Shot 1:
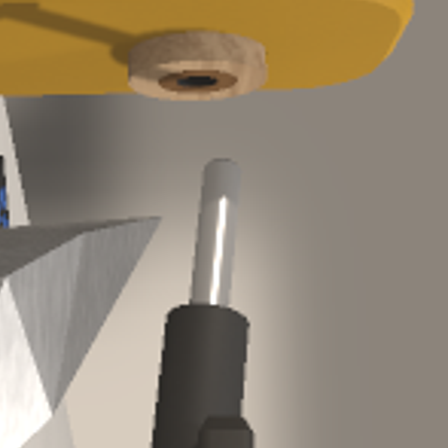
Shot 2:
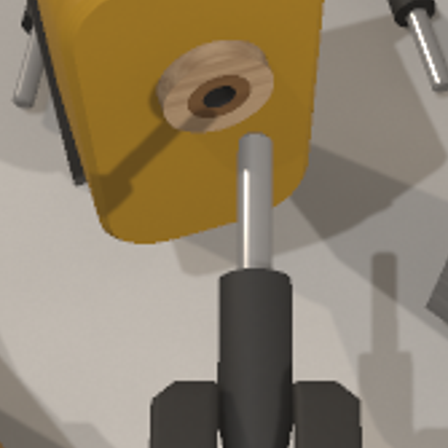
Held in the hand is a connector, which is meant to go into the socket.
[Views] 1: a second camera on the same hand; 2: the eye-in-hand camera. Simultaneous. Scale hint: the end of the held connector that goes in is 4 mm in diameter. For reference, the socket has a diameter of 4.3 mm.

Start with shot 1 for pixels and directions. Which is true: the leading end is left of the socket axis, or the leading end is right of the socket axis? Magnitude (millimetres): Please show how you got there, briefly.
Leading end at (223, 165), socket at (197, 81)
Gap along the axis ≈ 8.6 mm
Pushed straight in, it lands at (220, 86)
Its miss has a component of 22.4 px right
Scale that way ≈ 9.53 px/mm
Offset = 22.4 / 9.53 = 2.4 mm
Answer: 2.4 mm right

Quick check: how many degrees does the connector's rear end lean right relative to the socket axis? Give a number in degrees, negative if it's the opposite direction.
-7

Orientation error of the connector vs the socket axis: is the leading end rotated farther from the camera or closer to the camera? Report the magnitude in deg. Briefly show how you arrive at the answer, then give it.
If it were straight, the connector would be seen about 77° from end-on
It's seen about 59° from end-on
Its rear end leans 77 - 59 = 18° closer to the camera, so its leading end points farther from the camera
Answer: 18° farther

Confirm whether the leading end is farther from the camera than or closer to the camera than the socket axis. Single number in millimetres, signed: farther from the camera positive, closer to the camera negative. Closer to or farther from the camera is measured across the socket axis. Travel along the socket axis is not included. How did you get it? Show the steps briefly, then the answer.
Shot 1: leading end at (223, 165), socket at (197, 81)
Shot 2: leading end at (254, 137), socket at (219, 96)
Let g be the gap along the axis, d the offset away from shot 1's camera, and s the offset to the right in shot 1
s ≈ 2.4 mm
In shot 1 it looks 8.8 mm out along the axis: 0.96 g + 0.29 d = 8.8
In shot 2 it looks 2.2 mm across the axis (right is positive): 0.99 d + 0.15 s = 2.2
Solving: g = 8.6 mm, d = 1.9 mm
Answer: 1.9
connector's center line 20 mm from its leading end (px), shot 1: (205, 339)
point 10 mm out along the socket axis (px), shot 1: (200, 175)
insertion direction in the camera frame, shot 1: [-0.04, -0.99, 0.12]
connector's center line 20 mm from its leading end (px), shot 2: (255, 297)
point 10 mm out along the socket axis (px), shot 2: (244, 161)
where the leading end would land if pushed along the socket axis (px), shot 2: (233, 81)

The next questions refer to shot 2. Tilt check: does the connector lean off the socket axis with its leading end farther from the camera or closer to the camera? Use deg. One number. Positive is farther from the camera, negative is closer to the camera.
-4
